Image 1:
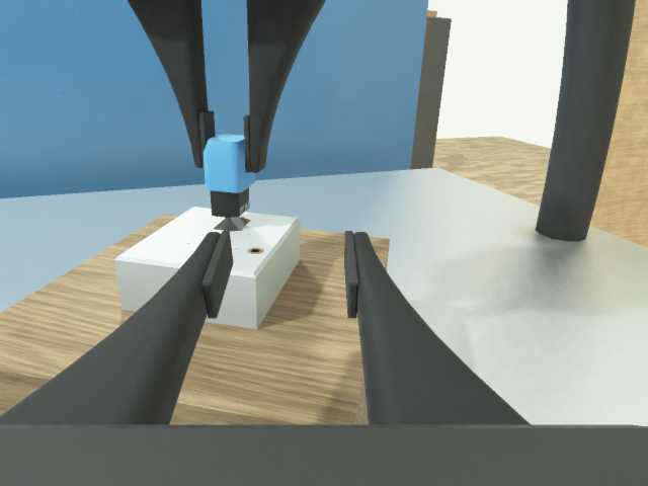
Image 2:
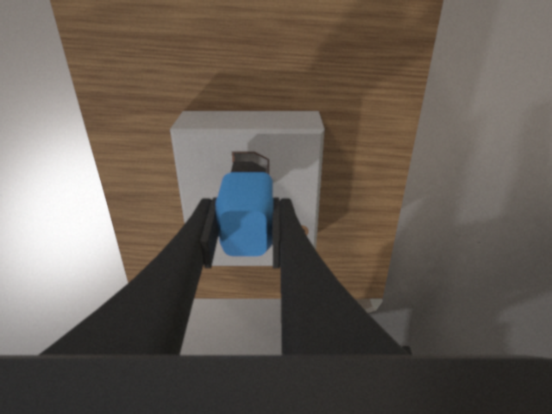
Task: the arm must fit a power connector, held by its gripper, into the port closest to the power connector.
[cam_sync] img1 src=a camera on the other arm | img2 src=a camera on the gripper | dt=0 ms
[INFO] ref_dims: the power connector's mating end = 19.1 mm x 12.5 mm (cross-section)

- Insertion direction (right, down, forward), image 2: [0.00, -0.52, 0.85]
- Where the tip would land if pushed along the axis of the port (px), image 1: [232, 223]
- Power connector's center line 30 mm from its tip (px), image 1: [229, 148]
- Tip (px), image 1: [232, 211]
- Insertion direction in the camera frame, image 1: [-0.04, 0.92, 0.39]
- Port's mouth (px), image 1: [233, 223]
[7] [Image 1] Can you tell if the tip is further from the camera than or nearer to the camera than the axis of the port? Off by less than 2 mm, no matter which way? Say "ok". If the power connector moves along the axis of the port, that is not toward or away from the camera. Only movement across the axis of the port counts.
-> ok
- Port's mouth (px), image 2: [251, 175]
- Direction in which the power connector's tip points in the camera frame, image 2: [0.00, -0.52, 0.86]
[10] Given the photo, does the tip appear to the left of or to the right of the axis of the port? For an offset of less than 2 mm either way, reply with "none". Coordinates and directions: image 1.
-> none
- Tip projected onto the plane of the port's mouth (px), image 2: [251, 176]
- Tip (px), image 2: [250, 183]
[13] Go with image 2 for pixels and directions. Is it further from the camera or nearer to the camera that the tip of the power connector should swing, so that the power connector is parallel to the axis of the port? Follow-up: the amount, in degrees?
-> 0°
